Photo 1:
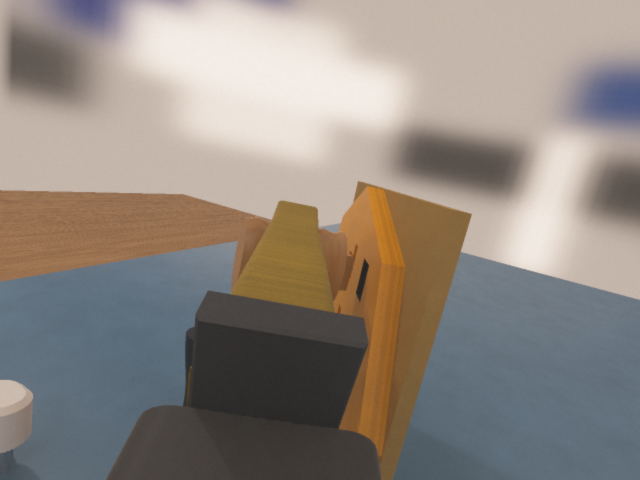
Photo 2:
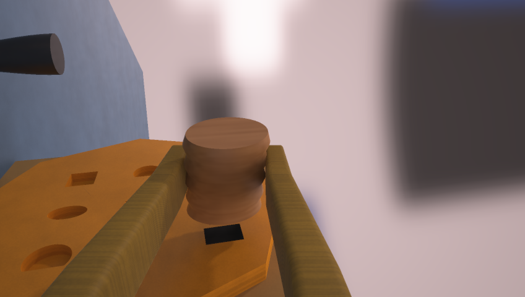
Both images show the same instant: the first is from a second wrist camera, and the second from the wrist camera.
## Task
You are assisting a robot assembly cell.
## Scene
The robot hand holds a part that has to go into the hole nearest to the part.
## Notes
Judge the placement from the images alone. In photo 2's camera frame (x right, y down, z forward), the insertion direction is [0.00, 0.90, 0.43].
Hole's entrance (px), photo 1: (362, 280)
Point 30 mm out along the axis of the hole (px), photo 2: (220, 182)
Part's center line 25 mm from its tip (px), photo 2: (225, 180)
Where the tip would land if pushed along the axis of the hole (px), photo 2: (225, 226)
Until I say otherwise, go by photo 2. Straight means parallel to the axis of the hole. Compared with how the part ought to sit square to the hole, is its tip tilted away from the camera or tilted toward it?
Away from the camera
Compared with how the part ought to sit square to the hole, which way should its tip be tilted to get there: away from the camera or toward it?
Toward it
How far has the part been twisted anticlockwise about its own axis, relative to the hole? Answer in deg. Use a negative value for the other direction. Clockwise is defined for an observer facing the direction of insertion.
1
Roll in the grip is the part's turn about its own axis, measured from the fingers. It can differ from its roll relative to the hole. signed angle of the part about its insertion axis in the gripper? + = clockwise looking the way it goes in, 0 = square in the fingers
-13°
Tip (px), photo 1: (346, 270)
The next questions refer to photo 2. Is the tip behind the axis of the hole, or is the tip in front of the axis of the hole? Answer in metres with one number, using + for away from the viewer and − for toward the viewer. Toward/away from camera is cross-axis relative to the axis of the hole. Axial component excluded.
0.006
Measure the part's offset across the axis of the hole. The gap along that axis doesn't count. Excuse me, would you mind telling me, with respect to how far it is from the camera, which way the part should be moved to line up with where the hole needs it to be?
Nearer the camera
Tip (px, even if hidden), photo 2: (224, 214)
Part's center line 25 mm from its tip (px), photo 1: (298, 263)
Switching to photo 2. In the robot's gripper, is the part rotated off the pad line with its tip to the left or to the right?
Left
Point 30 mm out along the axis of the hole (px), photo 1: (301, 268)
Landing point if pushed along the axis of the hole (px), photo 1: (360, 272)
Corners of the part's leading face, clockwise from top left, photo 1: (345, 251), (354, 257), (346, 289), (338, 281)
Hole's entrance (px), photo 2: (223, 233)
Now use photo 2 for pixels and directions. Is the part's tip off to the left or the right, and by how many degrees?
The left, 3°
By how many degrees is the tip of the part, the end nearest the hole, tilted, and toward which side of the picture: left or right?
3° to the left
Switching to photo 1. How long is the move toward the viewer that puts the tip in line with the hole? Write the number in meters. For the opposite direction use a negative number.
0.005
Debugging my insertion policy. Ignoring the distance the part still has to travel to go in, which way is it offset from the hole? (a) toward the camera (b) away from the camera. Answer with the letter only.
b
